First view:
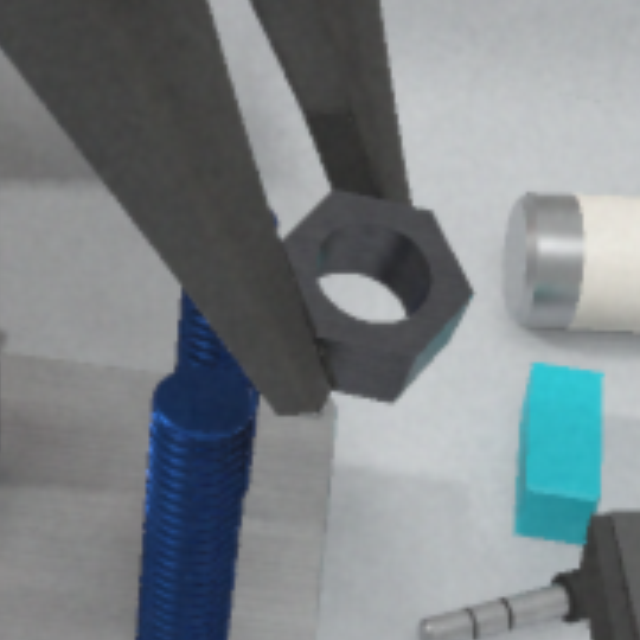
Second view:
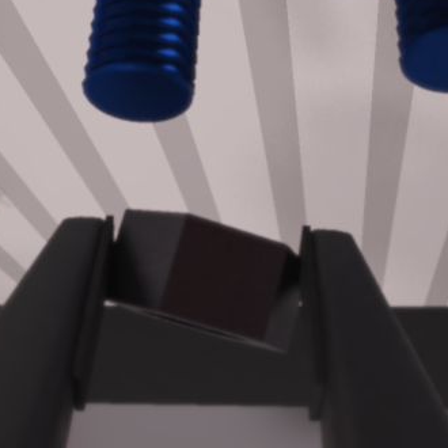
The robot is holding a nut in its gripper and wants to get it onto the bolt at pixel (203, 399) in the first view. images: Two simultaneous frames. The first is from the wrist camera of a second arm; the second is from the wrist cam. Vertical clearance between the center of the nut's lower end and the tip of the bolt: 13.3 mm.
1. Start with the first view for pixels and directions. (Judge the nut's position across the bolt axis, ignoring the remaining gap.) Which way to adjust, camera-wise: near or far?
Near.
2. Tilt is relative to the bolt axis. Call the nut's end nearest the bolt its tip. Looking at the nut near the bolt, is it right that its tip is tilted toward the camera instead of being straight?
No
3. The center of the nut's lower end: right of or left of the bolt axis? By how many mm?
20.6 mm right
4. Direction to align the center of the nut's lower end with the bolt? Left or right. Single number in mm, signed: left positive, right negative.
20.6
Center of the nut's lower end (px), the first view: (352, 321)
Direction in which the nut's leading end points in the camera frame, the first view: [-0.14, 0.50, 0.85]
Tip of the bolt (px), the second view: (138, 97)
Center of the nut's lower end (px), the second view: (219, 237)
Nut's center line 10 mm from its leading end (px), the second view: (200, 302)
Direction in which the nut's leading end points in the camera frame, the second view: [0.26, -0.92, 0.29]
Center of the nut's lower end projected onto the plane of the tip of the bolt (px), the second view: (223, 158)
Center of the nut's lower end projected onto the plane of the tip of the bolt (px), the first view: (342, 386)
